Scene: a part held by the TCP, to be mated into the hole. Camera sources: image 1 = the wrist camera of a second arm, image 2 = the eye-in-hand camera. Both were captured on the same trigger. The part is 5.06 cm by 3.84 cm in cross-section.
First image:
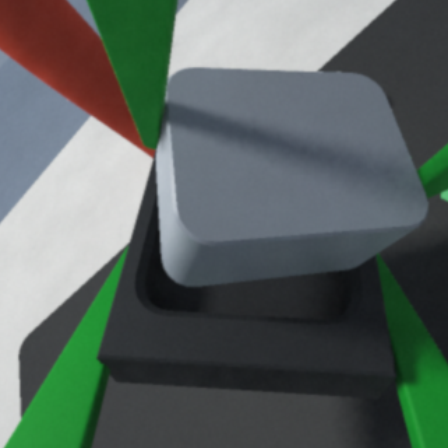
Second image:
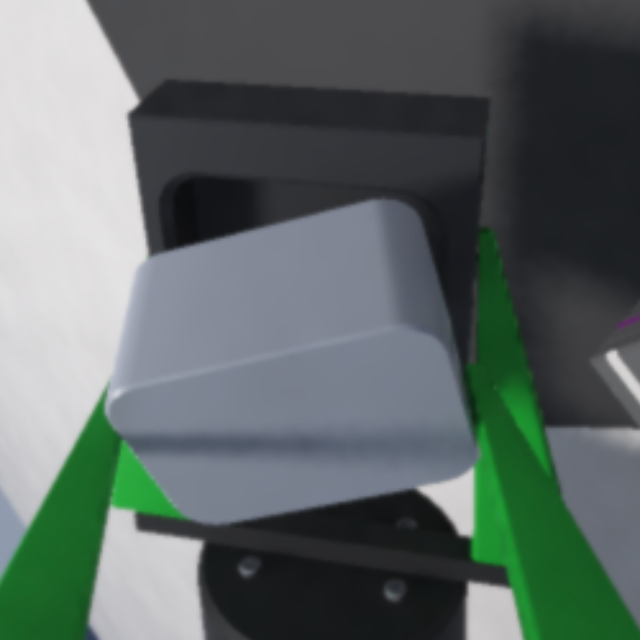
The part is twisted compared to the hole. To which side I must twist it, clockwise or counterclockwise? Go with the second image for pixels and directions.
Clockwise

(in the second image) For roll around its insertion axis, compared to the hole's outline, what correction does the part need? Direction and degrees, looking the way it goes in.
Clockwise 14.2°

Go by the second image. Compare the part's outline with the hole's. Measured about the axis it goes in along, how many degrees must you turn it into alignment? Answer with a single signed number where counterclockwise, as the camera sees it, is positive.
-14.2 degrees

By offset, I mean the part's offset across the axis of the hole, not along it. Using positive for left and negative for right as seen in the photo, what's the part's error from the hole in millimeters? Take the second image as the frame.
-1.3 mm

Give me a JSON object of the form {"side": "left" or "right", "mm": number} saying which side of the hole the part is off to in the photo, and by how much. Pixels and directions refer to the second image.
{"side": "right", "mm": 1.3}

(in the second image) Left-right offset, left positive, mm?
-1.3 mm

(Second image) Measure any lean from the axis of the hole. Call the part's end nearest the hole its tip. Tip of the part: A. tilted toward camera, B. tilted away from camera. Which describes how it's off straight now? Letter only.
A

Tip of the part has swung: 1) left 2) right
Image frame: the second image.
1

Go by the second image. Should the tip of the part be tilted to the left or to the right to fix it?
The tip should be tilted to the right.

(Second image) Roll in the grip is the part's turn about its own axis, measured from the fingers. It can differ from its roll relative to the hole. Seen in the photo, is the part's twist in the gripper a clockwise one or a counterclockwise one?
It's a counterclockwise twist.

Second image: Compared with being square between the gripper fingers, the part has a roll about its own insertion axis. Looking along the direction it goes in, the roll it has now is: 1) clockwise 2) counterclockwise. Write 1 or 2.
2

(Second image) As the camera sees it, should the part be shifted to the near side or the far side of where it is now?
the far side

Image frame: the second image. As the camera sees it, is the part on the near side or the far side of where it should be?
the near side
